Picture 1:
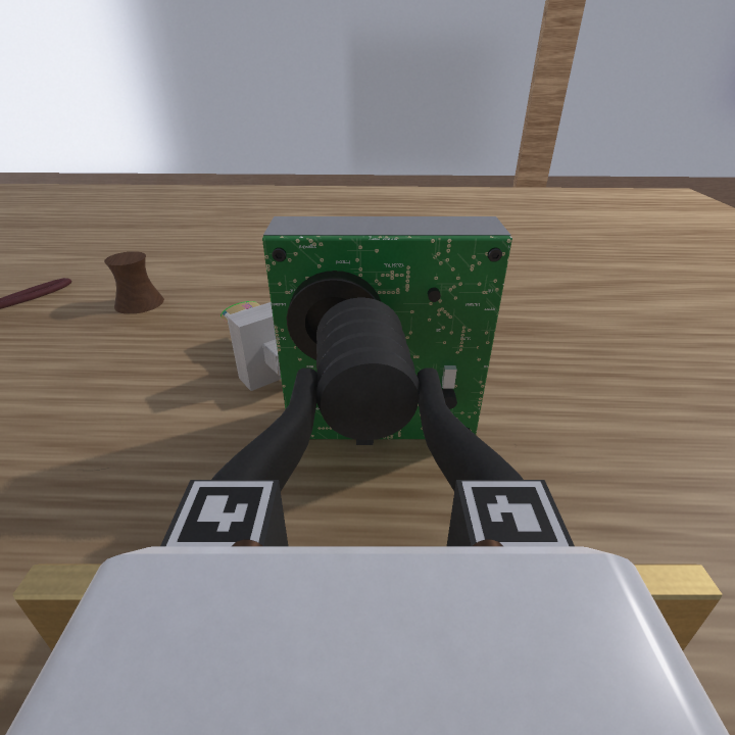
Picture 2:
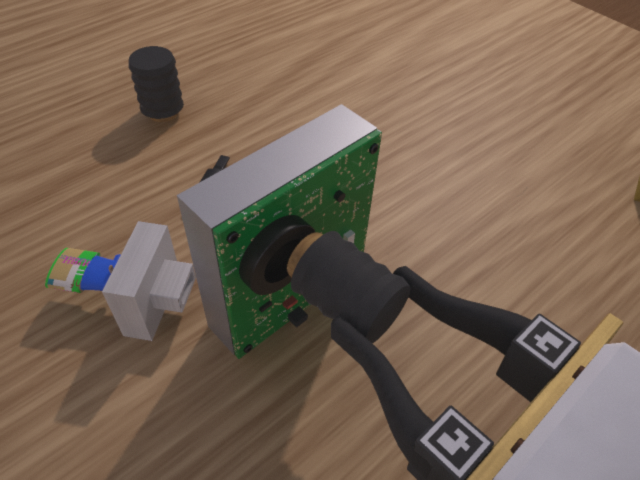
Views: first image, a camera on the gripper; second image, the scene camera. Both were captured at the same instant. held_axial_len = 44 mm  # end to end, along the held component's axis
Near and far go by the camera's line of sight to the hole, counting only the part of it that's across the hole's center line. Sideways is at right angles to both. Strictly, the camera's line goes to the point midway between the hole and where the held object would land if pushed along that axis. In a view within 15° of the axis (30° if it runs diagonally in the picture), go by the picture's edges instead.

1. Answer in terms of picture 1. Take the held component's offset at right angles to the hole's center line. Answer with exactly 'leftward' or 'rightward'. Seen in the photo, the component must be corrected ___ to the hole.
leftward

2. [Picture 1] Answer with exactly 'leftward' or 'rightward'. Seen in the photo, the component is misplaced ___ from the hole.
rightward

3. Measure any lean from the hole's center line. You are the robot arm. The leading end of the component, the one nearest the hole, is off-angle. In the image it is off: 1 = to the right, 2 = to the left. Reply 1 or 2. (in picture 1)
2

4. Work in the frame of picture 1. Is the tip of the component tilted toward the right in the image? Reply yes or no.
no

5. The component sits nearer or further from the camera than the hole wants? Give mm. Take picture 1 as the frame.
Nearer, 0.9 mm.

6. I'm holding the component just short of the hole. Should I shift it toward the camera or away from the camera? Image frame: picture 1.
I should shift it away from the camera.
